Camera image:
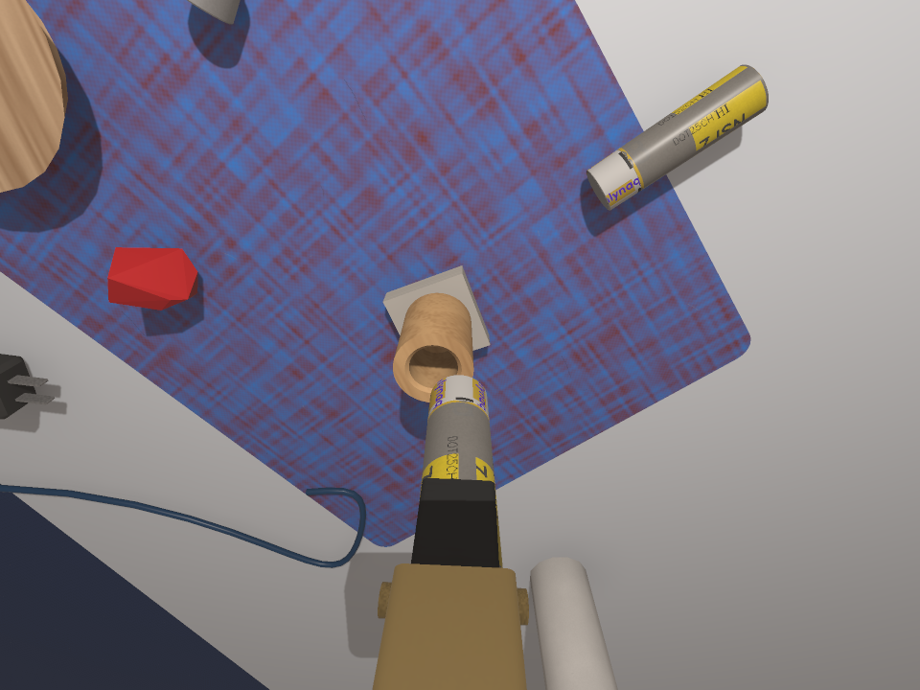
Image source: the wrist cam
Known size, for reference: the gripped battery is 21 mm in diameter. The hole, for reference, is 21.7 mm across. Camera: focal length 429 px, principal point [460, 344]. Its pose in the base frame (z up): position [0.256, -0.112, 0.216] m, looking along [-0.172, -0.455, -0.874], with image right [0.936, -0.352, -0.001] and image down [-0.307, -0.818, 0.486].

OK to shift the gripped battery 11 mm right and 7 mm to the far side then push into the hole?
No. That move goes the wrong way. Shift the gripped battery 11 mm left and 7 mm to the far side. Then guide it straight in.

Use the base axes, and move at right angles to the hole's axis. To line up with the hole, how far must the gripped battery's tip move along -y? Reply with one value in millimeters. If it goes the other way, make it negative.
+2

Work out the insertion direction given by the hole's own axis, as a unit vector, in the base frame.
[0.00, 0.00, -1.00]
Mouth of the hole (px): [433, 370]
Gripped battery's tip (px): [458, 398]
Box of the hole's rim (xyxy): [408, 348, 458, 390]
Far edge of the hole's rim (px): [432, 390]
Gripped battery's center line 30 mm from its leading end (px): [458, 456]
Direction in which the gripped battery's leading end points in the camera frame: [0.00, -0.49, 0.87]
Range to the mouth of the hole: 18.8 cm
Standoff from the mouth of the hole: 30 mm
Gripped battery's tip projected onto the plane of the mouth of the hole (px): [458, 356]
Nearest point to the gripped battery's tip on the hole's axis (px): [428, 412]
